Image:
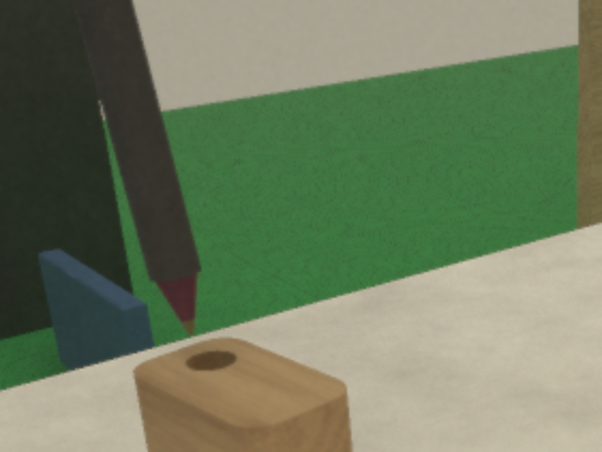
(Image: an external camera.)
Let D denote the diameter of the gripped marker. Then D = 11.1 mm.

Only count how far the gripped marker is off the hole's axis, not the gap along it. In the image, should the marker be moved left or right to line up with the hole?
Right
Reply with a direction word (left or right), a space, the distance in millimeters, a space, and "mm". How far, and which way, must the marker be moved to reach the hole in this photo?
right 3.4 mm
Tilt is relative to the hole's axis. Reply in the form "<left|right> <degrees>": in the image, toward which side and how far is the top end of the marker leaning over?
left 5.8
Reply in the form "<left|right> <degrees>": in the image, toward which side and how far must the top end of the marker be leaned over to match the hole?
right 5.8
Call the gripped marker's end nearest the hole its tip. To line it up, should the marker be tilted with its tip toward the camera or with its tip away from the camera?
Tilt it 7.7° with its tip away from the camera.
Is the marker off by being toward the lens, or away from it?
Toward the lens, 11.2 mm.
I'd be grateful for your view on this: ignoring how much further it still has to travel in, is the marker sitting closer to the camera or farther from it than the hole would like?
closer
